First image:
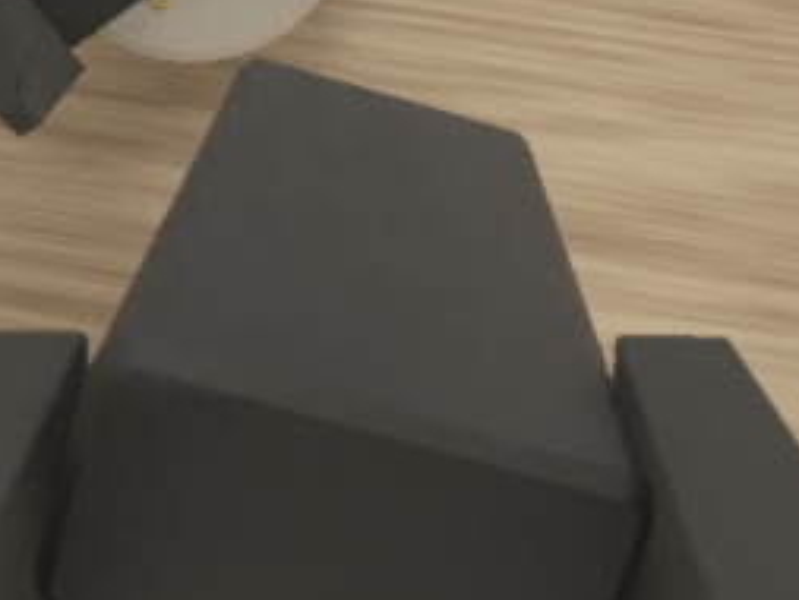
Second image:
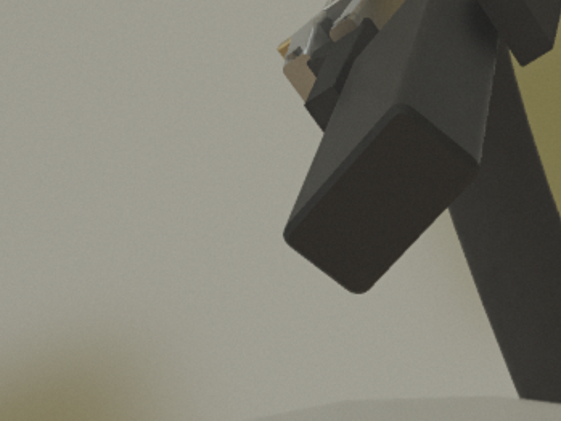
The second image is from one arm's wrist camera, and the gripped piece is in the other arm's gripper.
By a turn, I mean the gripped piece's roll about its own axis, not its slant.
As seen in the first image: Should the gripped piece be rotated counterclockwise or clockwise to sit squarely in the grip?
Counterclockwise

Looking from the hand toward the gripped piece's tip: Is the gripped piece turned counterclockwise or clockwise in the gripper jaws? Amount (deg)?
16° clockwise

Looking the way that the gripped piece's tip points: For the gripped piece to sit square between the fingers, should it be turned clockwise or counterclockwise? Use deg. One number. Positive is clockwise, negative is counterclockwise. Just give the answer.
-16
